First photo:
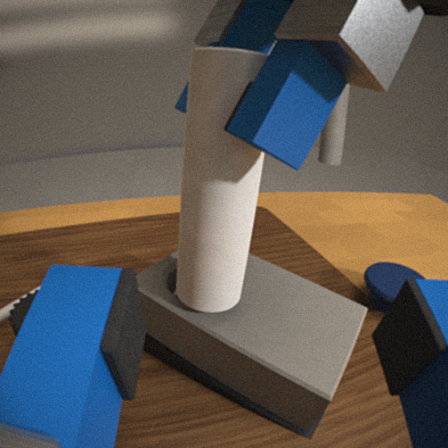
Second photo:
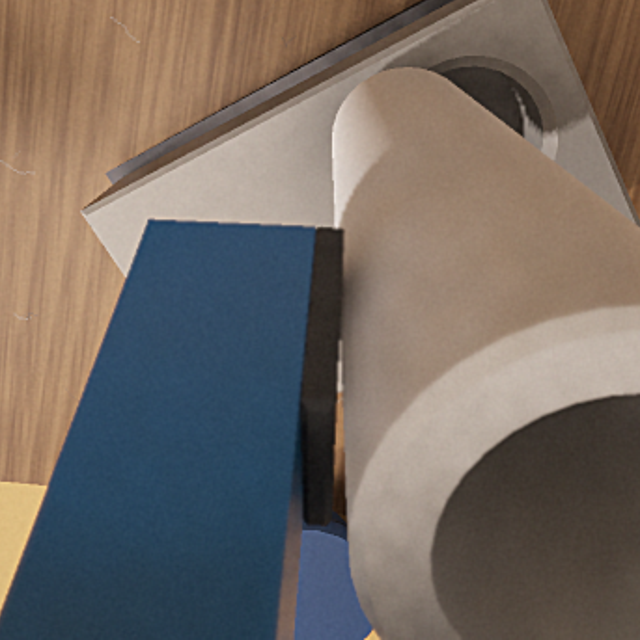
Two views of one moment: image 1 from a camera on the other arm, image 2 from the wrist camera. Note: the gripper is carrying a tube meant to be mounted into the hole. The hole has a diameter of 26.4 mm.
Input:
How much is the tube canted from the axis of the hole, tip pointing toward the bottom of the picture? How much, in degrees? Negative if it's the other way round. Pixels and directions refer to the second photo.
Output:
0
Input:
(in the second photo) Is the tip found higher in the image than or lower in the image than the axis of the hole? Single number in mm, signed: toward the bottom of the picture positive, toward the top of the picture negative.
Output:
-1
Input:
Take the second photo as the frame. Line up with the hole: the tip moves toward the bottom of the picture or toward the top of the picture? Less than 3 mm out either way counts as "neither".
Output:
neither
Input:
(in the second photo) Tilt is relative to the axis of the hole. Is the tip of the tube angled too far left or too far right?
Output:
Too far left
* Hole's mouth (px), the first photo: [197, 278]
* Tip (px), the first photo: [208, 291]
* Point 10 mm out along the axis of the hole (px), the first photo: [199, 259]
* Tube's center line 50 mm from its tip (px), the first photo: [222, 162]
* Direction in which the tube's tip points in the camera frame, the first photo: [-0.08, 0.86, 0.51]
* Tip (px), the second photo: [404, 140]
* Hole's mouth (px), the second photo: [470, 143]
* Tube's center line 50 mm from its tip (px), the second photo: [464, 258]
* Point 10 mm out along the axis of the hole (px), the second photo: [480, 158]
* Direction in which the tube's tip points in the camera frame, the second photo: [-0.03, -0.30, 0.95]
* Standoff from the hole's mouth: 3 mm
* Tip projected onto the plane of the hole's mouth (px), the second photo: [403, 137]
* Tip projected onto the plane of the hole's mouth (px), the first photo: [207, 296]
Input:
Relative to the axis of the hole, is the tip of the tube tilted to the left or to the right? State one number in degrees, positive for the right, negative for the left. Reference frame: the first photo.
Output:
1
